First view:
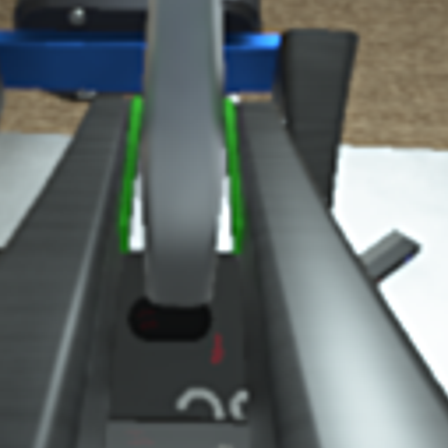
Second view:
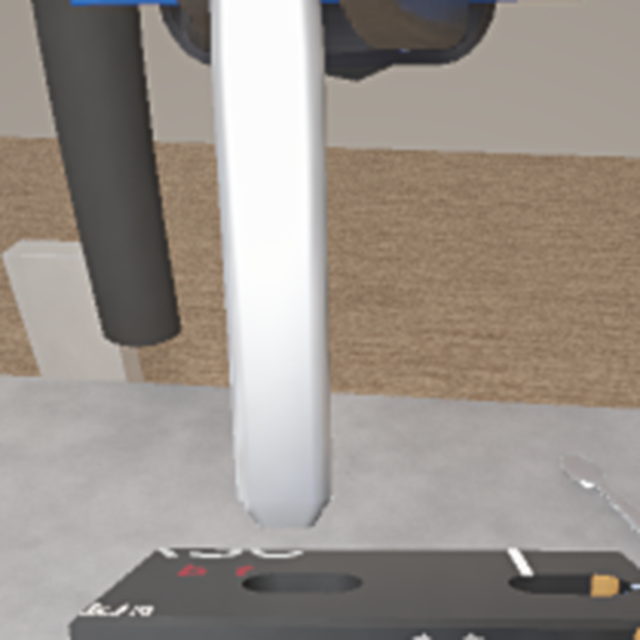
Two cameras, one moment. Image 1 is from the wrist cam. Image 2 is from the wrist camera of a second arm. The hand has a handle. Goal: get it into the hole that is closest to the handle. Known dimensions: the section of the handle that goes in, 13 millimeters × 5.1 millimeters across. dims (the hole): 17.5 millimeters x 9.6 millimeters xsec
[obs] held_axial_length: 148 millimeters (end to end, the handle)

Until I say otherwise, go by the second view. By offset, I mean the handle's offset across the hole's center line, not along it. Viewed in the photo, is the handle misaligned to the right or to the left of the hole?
Left
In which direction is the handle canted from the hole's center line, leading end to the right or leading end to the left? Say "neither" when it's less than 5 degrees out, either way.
neither
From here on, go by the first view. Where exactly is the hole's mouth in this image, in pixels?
[170, 318]
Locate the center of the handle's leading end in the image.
[179, 298]
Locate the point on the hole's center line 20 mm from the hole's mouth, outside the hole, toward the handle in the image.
[169, 281]
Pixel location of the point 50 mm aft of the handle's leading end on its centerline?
[181, 176]
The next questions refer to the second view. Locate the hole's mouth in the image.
[302, 582]
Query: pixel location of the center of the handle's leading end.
[286, 525]
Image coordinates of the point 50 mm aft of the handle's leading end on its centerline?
[269, 101]
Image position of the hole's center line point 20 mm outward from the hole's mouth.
[297, 440]
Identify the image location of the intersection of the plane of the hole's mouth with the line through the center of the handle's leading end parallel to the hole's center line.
[288, 584]
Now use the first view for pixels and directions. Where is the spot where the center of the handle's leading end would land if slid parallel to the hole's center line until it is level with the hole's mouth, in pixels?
[179, 313]
